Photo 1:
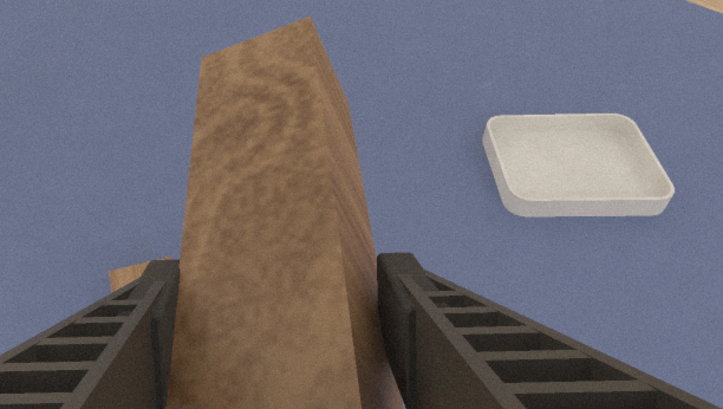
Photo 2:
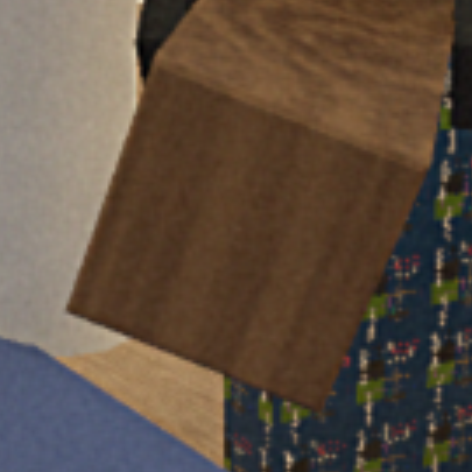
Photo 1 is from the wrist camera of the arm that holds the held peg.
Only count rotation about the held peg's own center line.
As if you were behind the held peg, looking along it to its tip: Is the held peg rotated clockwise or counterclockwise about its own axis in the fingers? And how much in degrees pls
Counterclockwise, 21°
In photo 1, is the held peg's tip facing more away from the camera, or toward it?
Away
